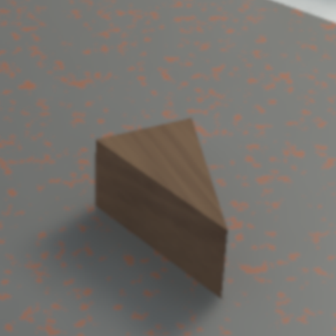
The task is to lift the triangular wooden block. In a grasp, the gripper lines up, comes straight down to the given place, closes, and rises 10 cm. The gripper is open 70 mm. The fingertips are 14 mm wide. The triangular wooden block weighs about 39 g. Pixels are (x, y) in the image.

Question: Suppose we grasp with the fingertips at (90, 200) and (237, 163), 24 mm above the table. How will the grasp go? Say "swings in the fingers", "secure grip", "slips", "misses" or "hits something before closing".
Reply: secure grip
